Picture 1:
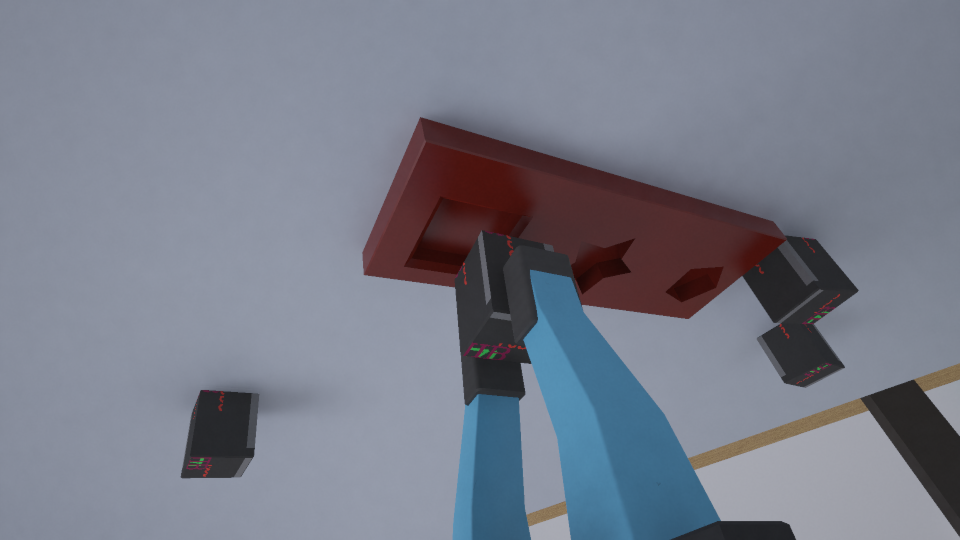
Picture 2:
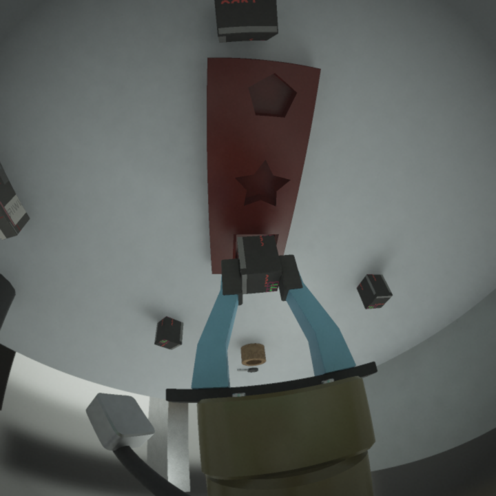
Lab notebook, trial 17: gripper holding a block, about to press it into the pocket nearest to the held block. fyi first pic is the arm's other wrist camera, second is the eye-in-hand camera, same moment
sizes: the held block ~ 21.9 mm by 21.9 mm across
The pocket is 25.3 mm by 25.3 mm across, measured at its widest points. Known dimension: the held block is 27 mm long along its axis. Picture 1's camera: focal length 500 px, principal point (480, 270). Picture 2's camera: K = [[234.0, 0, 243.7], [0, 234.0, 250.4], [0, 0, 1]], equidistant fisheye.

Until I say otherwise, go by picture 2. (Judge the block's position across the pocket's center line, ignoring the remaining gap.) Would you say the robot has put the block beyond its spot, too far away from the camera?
No

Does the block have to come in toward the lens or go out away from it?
out

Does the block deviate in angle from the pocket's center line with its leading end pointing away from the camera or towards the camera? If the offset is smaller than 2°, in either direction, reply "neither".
towards

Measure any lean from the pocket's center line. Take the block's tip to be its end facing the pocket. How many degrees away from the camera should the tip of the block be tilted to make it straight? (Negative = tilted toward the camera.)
6°

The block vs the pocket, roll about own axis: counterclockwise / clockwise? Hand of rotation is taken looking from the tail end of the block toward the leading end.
counterclockwise

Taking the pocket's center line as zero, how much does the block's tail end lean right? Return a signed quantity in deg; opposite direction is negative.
1
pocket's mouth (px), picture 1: (467, 242)
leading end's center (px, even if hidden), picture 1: (502, 261)
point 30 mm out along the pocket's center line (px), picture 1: (488, 327)
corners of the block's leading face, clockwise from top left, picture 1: (482, 230), (549, 244), (518, 288), (456, 277)
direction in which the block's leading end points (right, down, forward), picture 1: [-0.09, -0.77, 0.64]
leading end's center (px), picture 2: (254, 247)
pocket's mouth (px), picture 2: (254, 250)
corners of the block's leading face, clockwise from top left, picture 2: (238, 237), (272, 234), (269, 256), (238, 258)
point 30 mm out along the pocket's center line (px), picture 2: (259, 285)
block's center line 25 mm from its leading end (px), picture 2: (260, 280)
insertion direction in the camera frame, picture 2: [-0.07, -0.70, 0.71]
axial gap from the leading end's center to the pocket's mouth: 6.8 mm
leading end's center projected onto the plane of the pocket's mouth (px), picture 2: (253, 240)
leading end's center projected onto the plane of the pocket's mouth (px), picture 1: (497, 244)

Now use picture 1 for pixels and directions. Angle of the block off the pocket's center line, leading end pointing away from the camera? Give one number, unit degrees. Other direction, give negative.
2

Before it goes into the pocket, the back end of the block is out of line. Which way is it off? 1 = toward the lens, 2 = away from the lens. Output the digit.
1
